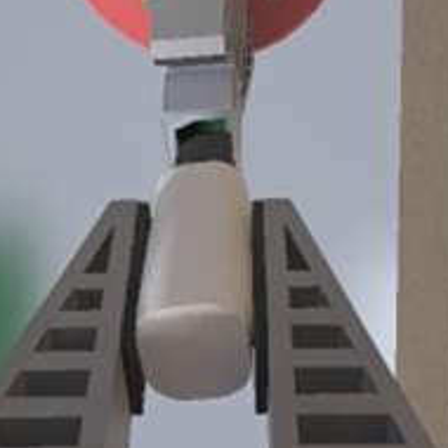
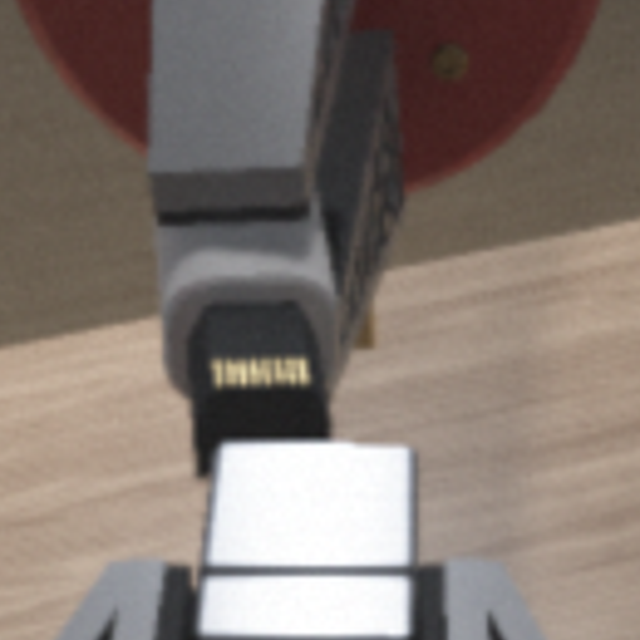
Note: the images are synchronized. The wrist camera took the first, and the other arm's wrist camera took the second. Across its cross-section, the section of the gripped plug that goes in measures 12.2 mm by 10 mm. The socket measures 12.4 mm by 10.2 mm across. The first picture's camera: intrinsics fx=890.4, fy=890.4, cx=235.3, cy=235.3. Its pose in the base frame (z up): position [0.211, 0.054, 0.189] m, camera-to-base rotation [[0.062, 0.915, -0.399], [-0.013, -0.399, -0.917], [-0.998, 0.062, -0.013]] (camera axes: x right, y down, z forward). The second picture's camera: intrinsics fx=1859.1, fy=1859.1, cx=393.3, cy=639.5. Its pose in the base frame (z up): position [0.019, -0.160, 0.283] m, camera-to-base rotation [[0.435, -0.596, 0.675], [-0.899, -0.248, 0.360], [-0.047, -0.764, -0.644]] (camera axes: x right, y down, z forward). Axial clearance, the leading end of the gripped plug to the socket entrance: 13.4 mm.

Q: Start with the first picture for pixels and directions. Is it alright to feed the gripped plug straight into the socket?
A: Not yet. Tilt the gripped plug's tail end 8 degrees to the far side, pivoting on its leading end. Twist it 2 degrees clockwise, as seen from its tail end. Move the gripped plug 1 mm left and 6 mm to the far side. Then push it straight in.
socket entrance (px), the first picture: (202, 146)
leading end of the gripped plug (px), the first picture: (207, 164)
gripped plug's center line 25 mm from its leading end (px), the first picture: (202, 243)
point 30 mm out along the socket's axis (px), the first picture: (198, 250)
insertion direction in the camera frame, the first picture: [0.00, -0.66, 0.75]
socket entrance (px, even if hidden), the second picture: (318, 513)
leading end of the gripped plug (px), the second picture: (263, 433)
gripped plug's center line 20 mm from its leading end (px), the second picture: (247, 310)
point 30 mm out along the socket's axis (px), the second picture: (330, 312)
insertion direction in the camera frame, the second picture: [-0.01, 0.68, -0.73]
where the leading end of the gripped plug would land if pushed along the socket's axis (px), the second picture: (253, 530)
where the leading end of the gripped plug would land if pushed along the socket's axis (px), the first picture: (209, 122)
